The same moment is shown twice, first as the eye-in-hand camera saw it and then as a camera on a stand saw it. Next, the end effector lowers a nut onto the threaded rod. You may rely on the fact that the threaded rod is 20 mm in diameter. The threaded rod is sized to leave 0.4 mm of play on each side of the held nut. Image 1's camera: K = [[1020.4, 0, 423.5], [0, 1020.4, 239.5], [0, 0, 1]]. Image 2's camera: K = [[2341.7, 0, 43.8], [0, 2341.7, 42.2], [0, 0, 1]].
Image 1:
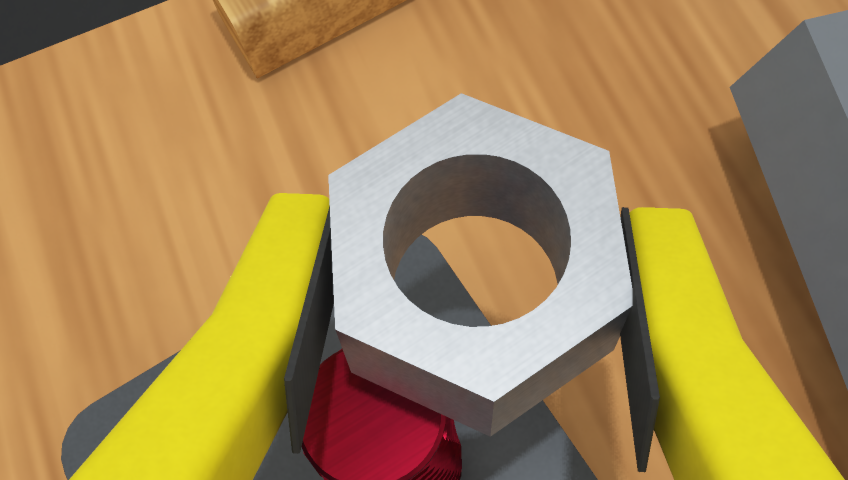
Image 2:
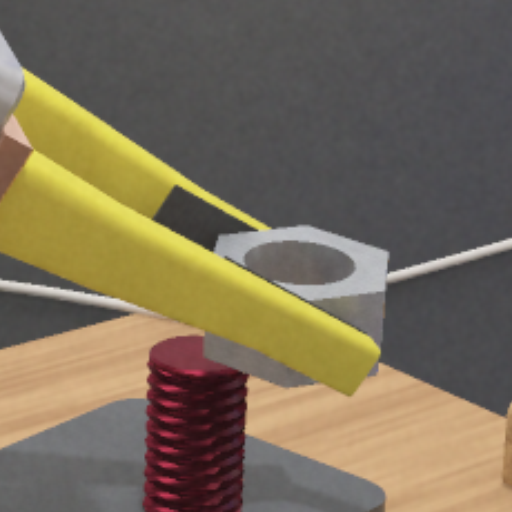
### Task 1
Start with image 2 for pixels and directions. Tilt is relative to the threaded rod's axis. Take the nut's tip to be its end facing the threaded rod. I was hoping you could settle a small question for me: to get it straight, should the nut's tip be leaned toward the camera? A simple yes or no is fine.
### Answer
Yes
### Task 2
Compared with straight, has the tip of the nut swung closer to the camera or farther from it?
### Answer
farther
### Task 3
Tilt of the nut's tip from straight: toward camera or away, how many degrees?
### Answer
Away, 3°
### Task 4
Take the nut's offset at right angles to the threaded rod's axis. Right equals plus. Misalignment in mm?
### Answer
17.9 mm
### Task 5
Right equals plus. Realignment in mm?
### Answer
-17.9 mm
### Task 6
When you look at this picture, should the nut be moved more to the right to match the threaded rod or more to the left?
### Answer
left
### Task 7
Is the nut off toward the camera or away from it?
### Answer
toward
